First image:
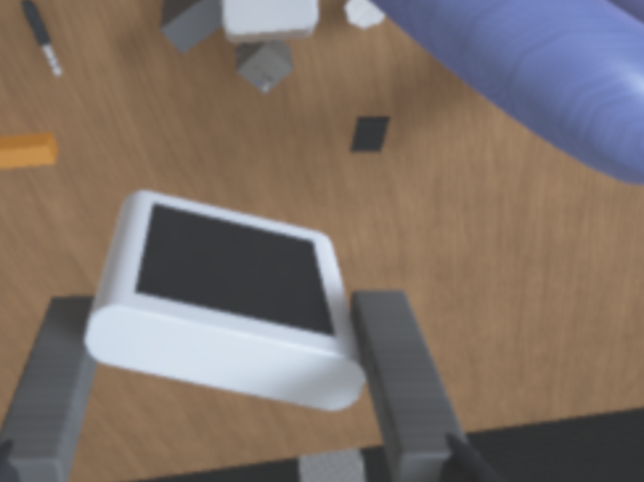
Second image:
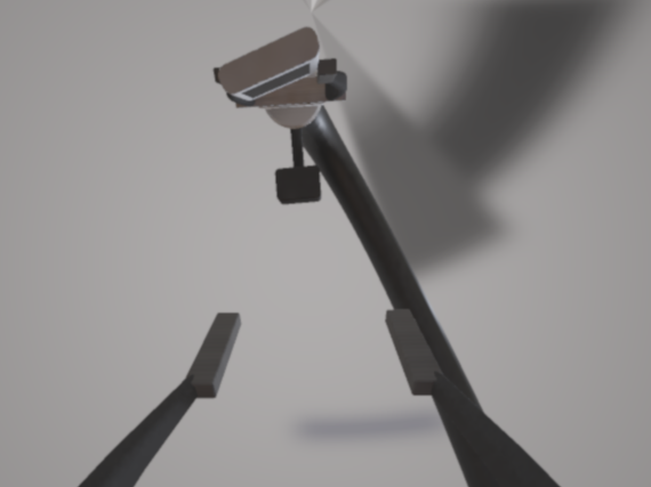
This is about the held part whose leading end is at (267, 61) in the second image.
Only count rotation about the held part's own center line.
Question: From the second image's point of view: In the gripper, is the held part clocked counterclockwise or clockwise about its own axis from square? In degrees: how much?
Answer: Counterclockwise, 17°
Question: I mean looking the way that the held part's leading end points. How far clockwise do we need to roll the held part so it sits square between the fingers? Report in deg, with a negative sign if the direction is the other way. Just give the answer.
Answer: -17
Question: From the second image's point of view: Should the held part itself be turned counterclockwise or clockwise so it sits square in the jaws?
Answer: Clockwise
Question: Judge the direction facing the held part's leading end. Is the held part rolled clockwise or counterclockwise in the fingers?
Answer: Counterclockwise
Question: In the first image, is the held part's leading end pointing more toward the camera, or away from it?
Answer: Away
